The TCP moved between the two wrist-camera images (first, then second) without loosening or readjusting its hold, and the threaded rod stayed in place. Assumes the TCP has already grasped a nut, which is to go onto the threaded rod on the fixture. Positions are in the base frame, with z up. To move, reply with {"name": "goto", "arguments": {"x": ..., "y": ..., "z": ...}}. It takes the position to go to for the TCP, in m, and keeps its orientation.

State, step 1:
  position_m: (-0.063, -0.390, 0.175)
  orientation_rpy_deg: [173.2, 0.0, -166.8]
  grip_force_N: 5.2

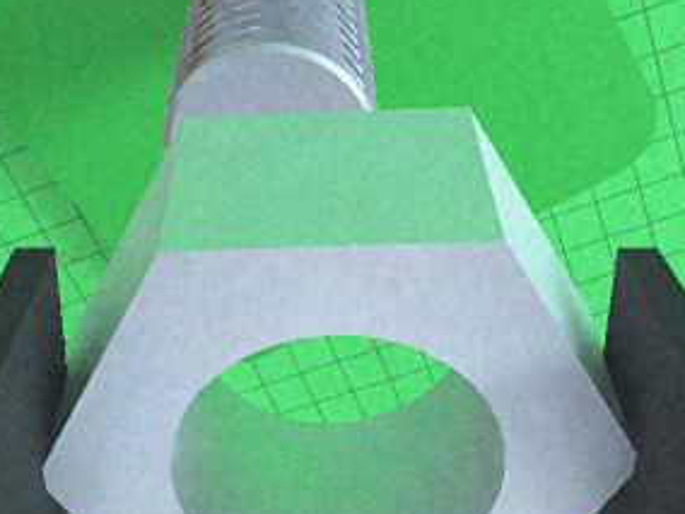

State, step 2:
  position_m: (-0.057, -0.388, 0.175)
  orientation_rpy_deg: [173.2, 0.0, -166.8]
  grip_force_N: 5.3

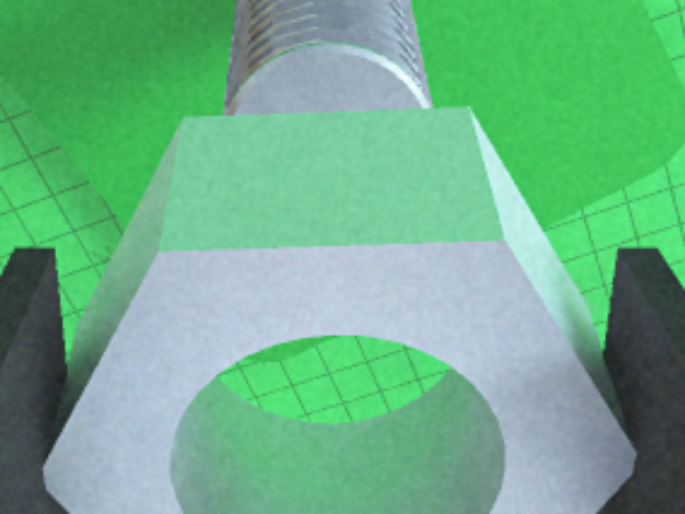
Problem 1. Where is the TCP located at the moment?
(-0.057, -0.388, 0.175)

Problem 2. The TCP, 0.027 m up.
{"name": "goto", "arguments": {"x": -0.057, "y": -0.388, "z": 0.202}}

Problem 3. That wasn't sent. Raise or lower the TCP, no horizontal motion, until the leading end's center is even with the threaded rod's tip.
{"name": "goto", "arguments": {"x": -0.057, "y": -0.388, "z": 0.144}}
